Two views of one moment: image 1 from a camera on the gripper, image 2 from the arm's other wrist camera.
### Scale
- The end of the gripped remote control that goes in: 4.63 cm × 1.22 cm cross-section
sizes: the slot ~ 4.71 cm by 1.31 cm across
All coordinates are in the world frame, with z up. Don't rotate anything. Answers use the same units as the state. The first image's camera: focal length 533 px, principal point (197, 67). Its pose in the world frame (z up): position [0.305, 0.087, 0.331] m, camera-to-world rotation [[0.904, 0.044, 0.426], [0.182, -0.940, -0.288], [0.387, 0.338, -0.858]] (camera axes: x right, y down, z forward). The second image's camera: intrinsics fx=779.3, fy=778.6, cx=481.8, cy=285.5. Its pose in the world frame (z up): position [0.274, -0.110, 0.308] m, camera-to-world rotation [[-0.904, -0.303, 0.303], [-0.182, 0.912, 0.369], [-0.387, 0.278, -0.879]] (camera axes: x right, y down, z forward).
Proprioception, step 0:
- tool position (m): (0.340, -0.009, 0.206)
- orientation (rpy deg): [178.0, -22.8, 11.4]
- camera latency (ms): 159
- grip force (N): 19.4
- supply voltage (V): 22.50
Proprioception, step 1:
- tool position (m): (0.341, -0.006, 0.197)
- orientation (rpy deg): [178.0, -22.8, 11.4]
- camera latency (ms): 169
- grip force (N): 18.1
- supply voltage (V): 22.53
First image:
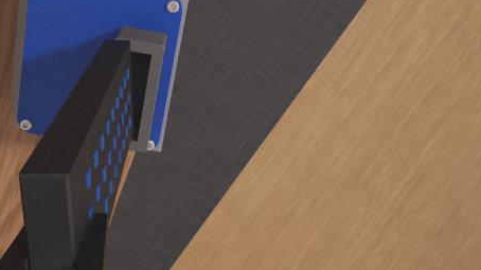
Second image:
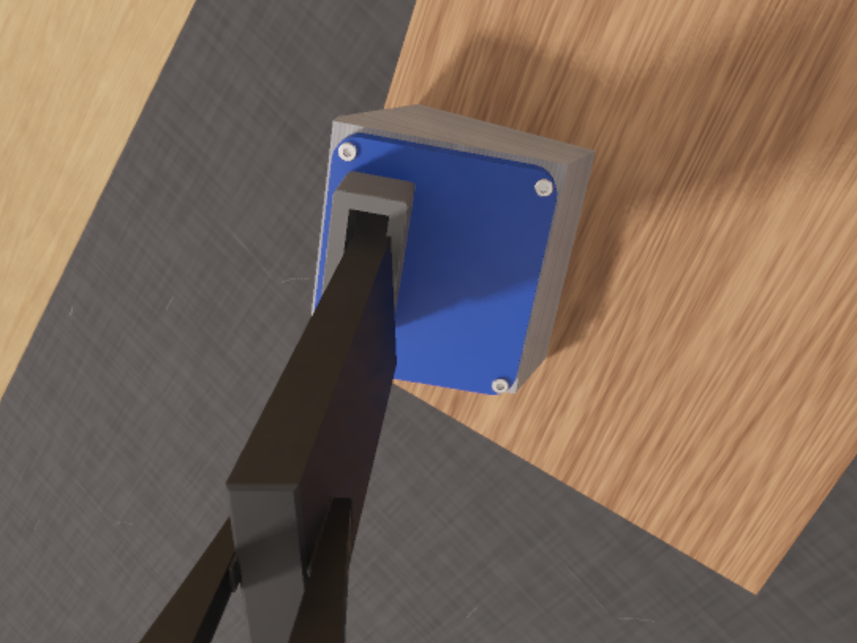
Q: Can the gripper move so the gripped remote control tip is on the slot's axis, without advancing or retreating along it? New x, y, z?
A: (0.347, -0.012, 0.199)
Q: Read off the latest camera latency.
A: 169 ms
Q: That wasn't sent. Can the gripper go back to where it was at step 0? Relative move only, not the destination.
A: (-0.001, -0.003, 0.009)
